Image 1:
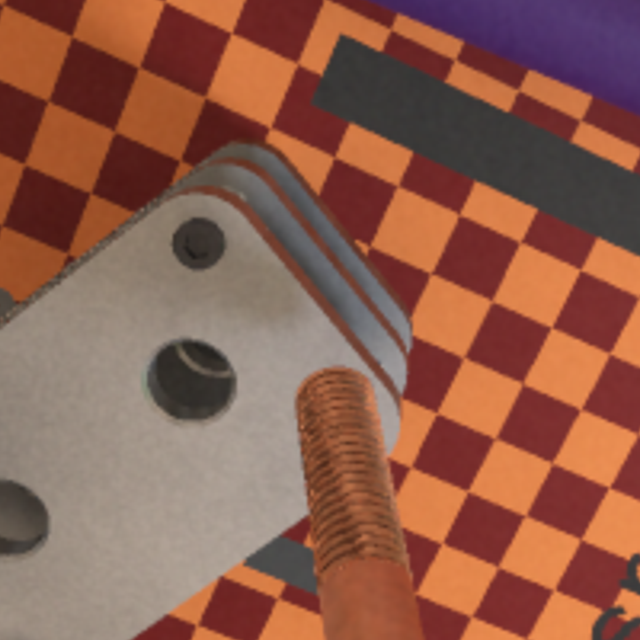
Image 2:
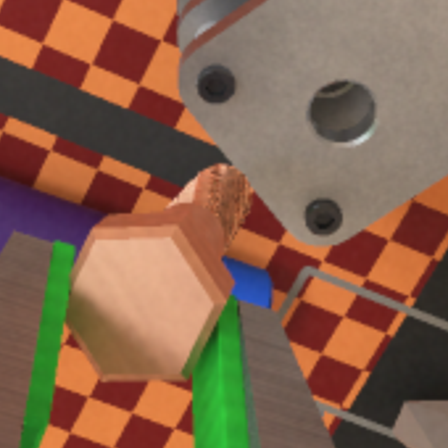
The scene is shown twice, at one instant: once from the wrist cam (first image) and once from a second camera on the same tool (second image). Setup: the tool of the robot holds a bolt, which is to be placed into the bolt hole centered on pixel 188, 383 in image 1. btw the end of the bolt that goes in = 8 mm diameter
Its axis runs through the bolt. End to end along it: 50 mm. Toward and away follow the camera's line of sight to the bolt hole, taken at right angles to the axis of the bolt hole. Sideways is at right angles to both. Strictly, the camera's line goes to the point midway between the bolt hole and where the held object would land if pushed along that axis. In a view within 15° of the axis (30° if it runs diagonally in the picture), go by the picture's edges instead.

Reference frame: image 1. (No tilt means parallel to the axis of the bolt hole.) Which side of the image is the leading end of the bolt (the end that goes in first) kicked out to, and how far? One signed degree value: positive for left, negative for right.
17°
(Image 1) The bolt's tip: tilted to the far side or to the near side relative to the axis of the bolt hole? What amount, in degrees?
Near side, 13 deg
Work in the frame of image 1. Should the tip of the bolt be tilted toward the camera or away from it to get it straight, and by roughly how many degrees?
Away from the camera, 13°
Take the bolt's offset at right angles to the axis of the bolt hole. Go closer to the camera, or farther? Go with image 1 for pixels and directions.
Farther.
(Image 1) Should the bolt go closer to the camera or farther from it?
Farther
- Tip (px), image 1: (334, 396)
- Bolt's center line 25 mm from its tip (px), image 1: (365, 586)
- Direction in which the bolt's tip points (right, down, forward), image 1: [-0.20, -0.60, 0.77]
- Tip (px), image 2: (222, 195)
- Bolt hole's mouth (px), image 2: (343, 114)
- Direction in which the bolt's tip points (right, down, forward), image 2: [0.15, 0.02, 0.99]
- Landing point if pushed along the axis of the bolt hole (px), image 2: (217, 141)
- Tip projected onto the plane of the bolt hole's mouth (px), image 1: (347, 348)
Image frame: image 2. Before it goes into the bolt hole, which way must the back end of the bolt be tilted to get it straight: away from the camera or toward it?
The back end must be tilted 21° away from the camera.
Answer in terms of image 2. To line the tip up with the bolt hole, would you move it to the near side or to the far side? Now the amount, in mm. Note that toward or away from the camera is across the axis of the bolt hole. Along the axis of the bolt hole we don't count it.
Near side, 0.3 mm
